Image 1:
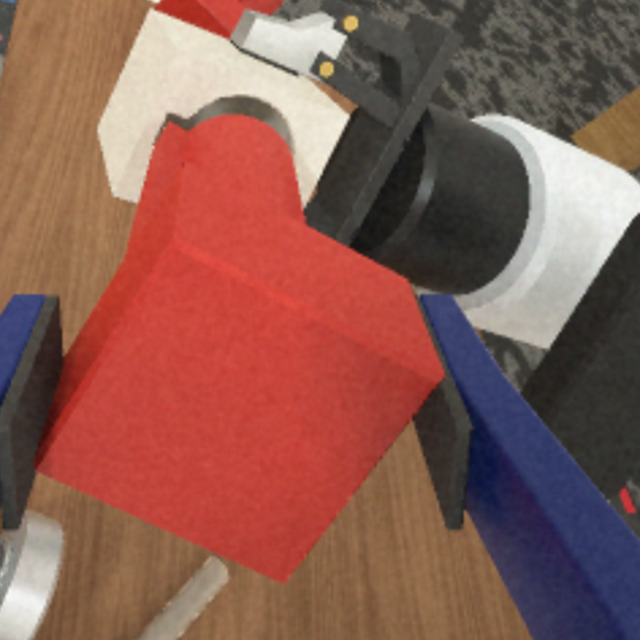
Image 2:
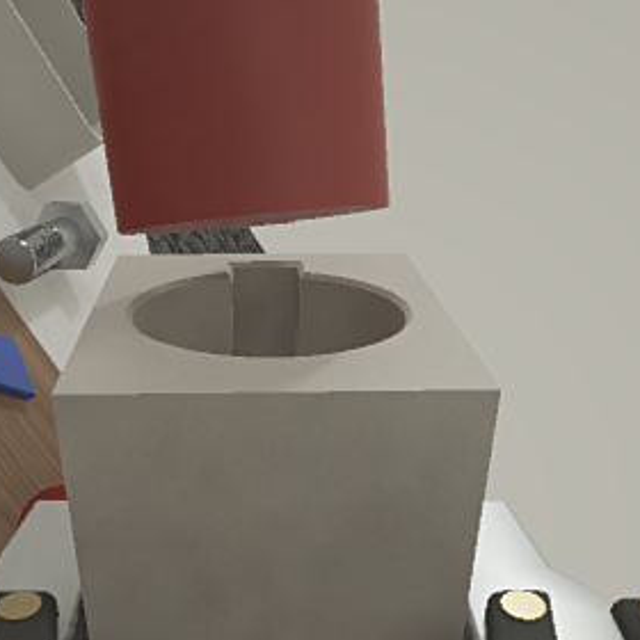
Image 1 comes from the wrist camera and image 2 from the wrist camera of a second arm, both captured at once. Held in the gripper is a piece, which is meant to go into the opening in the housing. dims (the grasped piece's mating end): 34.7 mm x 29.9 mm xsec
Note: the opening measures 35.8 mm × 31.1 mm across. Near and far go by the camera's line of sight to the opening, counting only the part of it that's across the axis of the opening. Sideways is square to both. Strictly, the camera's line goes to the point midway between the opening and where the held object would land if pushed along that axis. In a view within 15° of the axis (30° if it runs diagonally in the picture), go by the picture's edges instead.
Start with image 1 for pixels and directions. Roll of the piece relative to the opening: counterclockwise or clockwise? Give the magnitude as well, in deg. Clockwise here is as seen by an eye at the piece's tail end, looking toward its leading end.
Clockwise, 5°
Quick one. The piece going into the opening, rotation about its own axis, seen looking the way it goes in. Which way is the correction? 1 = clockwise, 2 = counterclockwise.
2
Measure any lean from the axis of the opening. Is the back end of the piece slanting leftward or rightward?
It slants leftward.
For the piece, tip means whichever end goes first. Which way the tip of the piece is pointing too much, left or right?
It points too much to the right.
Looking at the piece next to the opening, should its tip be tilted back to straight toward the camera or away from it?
Its tip should be tilted back toward the camera.
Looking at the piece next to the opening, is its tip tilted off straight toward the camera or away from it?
Its tip is tilted off away from the camera.
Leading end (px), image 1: [232, 172]
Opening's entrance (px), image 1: [234, 154]
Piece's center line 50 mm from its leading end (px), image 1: [232, 292]
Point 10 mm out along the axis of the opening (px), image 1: [245, 171]
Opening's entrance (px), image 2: [269, 307]
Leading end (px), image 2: [254, 220]
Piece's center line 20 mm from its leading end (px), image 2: [232, 13]
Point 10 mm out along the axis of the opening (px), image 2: [269, 215]
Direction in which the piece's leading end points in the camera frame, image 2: [0.10, 0.94, 0.33]
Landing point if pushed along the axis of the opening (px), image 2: [255, 301]
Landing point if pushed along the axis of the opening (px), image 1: [223, 157]
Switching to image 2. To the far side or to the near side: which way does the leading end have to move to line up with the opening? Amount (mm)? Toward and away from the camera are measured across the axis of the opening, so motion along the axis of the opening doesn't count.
Near side, 2.3 mm
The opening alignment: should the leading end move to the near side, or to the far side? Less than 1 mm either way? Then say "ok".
Near side
